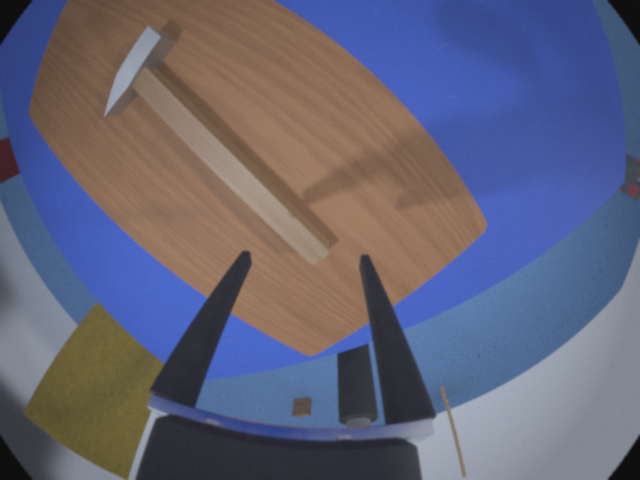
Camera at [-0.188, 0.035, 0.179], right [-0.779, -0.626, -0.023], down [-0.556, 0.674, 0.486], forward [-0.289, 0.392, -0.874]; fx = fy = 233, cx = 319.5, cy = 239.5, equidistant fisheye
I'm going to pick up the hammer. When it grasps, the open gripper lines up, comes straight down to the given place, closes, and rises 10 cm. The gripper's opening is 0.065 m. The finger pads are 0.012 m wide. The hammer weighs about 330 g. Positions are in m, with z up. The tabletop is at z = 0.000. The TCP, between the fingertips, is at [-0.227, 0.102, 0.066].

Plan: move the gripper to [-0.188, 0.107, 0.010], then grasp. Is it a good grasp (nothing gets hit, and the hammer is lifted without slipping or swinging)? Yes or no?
No

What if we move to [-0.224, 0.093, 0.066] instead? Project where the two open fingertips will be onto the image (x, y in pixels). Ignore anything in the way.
[253, 245] and [366, 248]

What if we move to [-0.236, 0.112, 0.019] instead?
[270, 239] and [352, 241]

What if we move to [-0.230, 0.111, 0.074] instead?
[245, 276] and [354, 281]

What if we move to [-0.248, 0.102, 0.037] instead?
[286, 251] and [375, 254]

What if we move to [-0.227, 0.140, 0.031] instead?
[241, 263] and [321, 266]

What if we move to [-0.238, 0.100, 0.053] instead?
[271, 253] and [370, 256]

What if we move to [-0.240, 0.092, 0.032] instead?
[286, 232] and [376, 235]
